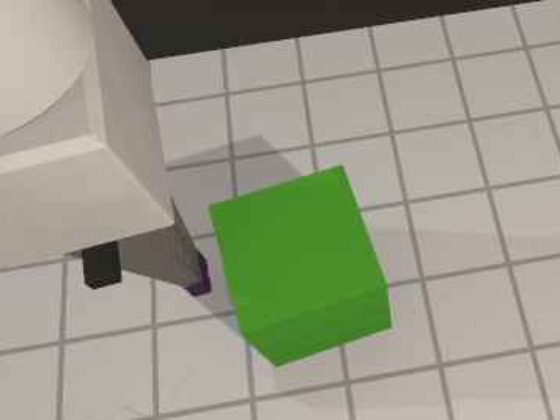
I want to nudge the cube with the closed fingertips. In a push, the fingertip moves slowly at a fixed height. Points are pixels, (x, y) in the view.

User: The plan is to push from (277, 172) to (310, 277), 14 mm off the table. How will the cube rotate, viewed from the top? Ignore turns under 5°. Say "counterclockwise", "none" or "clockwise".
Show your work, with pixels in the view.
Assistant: In the view, it goes mostly down.
The center of mass is at (307, 271). Projected to the push's height, it's at (313, 283).
The push's line passes through the center of mass.
Pushing down, through the center of mass, slides it with almost no turn.
Answer: none
